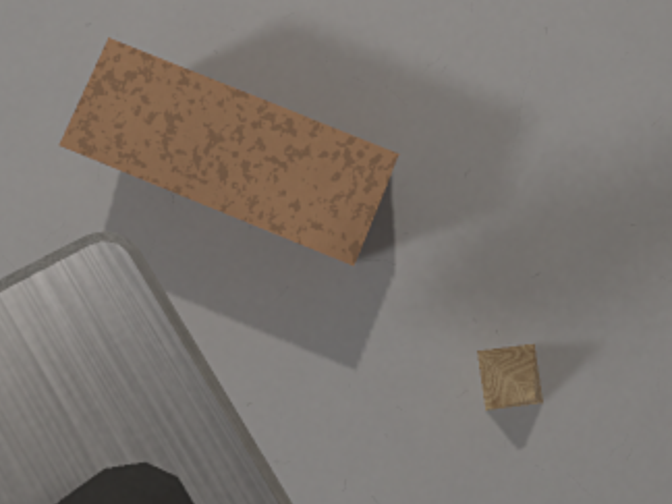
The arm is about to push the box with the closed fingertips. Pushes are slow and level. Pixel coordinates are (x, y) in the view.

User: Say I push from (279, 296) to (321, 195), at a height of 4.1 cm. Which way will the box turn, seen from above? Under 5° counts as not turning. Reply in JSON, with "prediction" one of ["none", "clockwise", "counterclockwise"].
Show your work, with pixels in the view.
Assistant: In the view, it goes mostly up.
The center of mass is at (244, 161).
The push's line passes right of the center of mass.
Pushing up, right of the center of mass, turns it counterclockwise.
Answer: {"prediction": "counterclockwise"}
